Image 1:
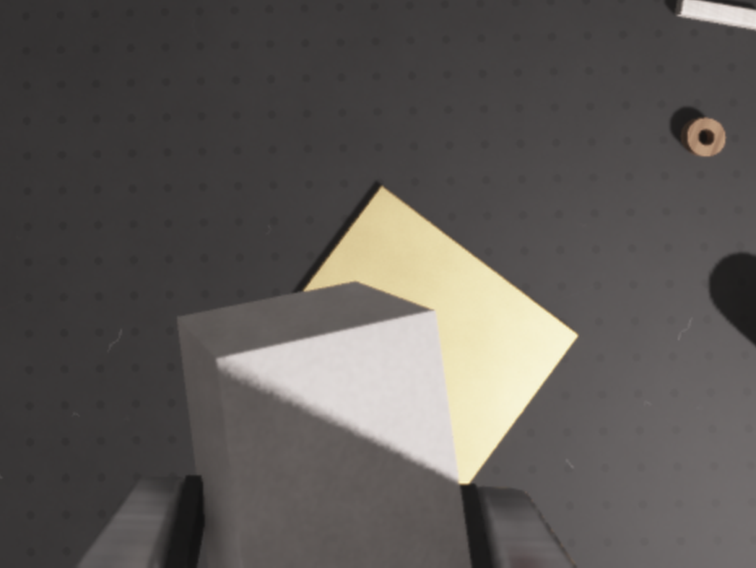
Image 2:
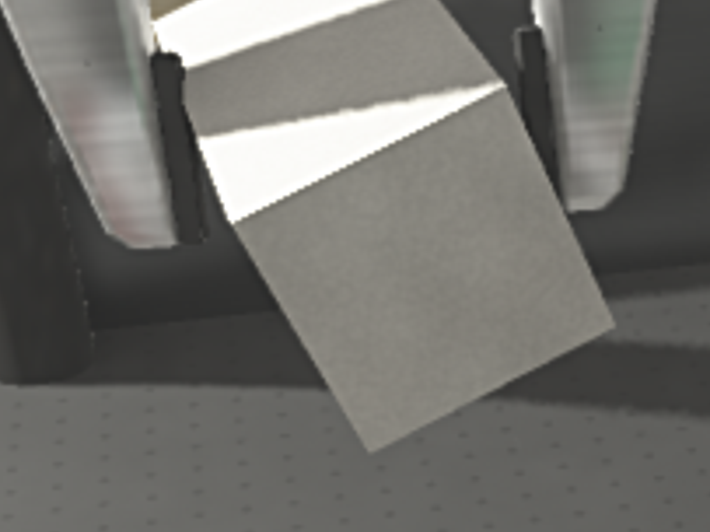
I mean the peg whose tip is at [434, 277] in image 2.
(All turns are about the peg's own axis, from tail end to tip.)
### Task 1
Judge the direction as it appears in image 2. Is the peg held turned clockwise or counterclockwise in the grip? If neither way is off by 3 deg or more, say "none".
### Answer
counterclockwise

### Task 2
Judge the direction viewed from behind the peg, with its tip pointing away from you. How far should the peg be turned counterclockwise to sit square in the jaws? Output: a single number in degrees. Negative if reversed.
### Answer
19
